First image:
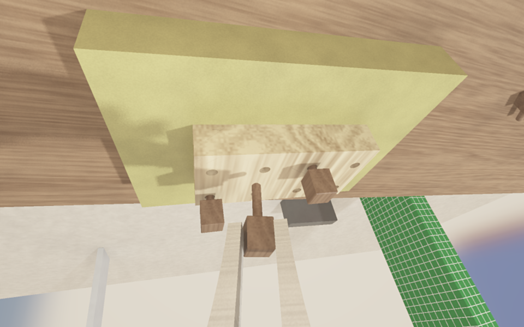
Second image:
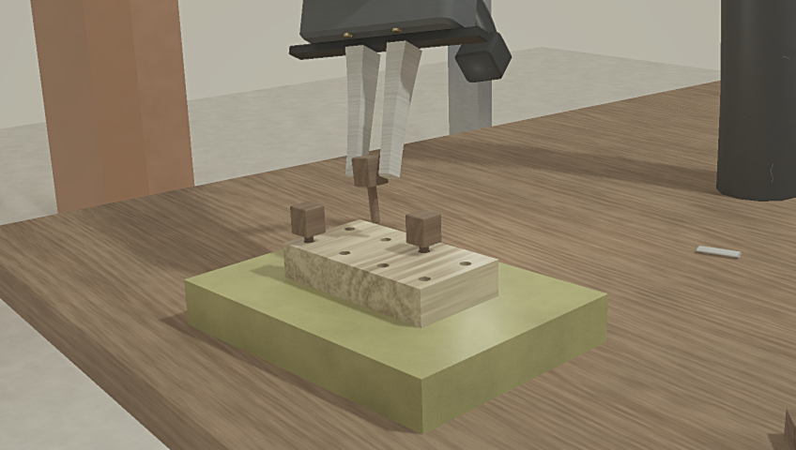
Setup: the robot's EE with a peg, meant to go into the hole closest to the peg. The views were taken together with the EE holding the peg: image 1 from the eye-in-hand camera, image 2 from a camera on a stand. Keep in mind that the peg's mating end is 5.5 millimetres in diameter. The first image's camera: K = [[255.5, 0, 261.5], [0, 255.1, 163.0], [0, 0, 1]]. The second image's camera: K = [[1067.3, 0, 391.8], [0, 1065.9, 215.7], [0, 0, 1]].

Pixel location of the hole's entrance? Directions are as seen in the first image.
(264, 170)
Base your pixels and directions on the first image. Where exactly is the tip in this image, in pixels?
(256, 184)
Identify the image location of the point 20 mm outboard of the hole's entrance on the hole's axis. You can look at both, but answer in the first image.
(271, 199)
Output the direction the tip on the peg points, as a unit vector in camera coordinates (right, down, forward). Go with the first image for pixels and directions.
[-0.05, -0.82, 0.57]
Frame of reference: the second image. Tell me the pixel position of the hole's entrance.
(385, 239)
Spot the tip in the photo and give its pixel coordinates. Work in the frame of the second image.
(375, 222)
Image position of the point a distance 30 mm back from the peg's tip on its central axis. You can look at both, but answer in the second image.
(370, 172)
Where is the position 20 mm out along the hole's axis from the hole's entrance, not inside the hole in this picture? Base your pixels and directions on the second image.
(384, 207)
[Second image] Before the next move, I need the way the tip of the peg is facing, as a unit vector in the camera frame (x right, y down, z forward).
[0.11, 0.98, 0.18]
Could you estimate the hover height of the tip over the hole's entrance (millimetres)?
9.1 mm
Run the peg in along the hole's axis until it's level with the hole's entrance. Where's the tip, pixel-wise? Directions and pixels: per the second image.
(376, 237)
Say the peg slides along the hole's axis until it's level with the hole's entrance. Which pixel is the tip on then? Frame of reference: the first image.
(253, 171)
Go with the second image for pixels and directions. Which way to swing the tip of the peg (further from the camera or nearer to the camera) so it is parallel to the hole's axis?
further
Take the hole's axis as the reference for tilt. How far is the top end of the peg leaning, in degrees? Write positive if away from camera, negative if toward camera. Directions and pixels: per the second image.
+7°
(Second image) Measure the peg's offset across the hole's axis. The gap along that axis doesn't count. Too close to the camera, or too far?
Too far.
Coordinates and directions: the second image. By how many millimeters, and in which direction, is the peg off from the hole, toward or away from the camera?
4.5 mm away from the camera
